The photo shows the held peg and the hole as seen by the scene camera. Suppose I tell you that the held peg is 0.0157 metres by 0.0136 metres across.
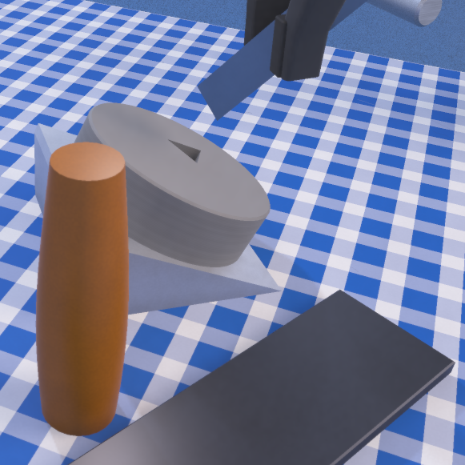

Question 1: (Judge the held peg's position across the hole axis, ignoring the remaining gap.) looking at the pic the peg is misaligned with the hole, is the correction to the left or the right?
to the right
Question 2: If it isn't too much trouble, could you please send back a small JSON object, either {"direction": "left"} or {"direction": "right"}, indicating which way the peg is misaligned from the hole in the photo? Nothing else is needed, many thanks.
{"direction": "left"}
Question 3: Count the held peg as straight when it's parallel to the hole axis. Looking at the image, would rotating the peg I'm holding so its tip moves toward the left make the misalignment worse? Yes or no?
Yes
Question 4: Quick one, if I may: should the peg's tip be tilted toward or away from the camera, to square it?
Toward
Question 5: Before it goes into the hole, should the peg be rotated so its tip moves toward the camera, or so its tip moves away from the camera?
It should be rotated so its tip moves toward the camera.
